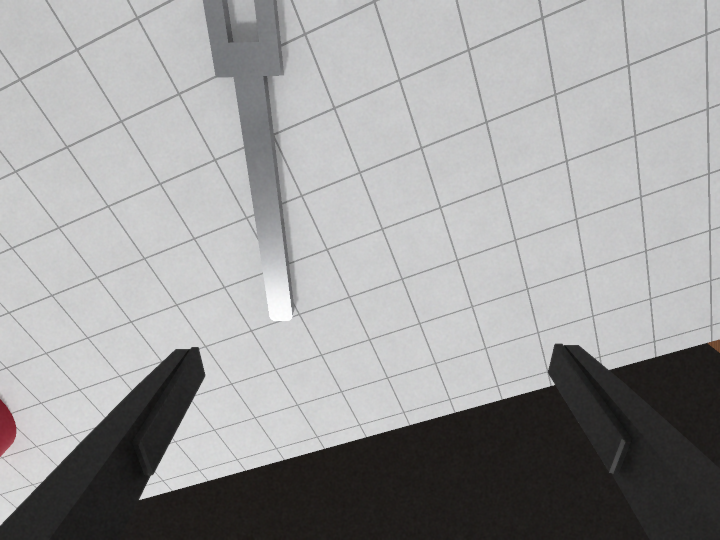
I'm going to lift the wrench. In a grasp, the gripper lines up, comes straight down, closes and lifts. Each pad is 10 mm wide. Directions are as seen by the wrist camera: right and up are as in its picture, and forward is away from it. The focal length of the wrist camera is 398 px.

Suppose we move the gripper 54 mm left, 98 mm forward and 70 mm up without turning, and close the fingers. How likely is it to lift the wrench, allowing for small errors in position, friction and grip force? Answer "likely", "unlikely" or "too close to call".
too close to call

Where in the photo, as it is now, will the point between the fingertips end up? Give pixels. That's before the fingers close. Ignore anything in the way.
[262, 181]

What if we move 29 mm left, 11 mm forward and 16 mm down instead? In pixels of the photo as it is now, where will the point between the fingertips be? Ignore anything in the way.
[276, 405]

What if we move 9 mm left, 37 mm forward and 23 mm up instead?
[347, 274]
